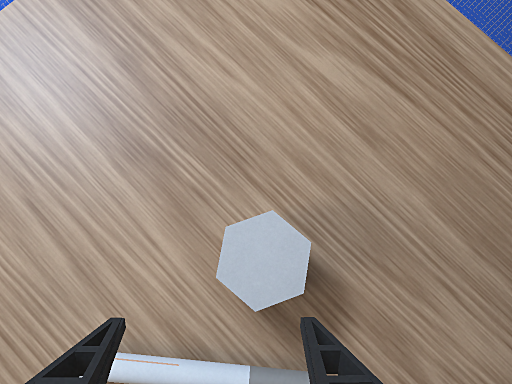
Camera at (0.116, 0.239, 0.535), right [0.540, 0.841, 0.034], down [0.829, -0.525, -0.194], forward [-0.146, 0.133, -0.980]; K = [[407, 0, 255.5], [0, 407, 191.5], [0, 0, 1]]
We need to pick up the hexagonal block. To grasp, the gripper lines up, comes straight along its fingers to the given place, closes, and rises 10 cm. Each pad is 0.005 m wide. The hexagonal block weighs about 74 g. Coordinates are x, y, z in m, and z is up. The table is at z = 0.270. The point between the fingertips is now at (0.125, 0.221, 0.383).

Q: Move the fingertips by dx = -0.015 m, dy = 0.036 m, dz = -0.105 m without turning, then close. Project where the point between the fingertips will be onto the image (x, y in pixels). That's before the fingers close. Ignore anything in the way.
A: (261, 248)

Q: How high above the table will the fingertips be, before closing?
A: 0.008 m

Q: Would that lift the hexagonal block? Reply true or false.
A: true
